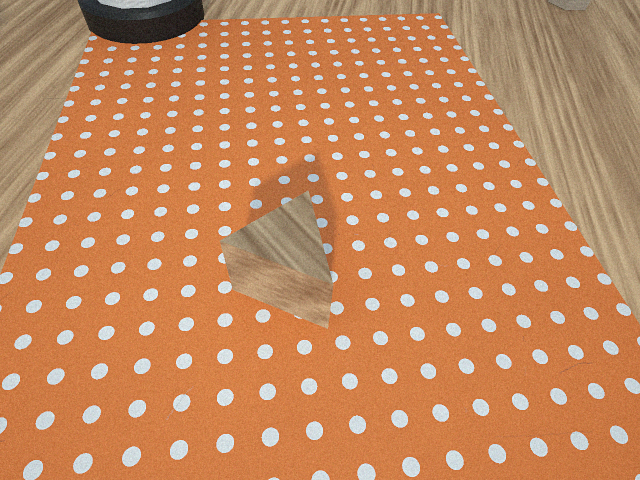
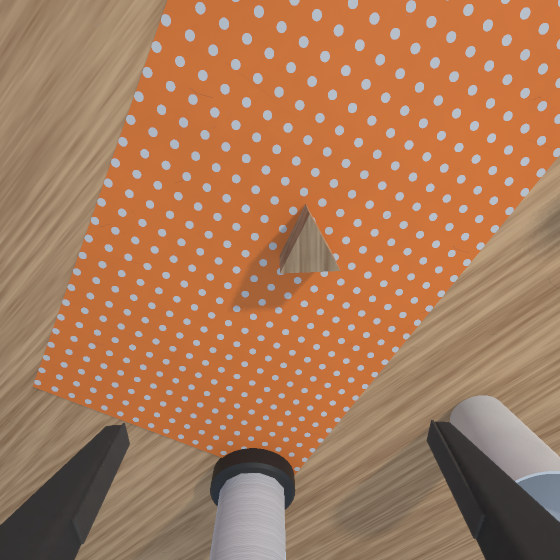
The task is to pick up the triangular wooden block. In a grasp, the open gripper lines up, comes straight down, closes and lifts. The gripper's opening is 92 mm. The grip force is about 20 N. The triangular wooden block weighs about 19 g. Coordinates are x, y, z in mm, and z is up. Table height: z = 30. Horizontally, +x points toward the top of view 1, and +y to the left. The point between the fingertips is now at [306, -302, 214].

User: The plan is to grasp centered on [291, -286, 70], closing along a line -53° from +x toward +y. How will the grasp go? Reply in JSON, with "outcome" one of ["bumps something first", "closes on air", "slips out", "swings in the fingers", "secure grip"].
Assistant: {"outcome": "closes on air"}
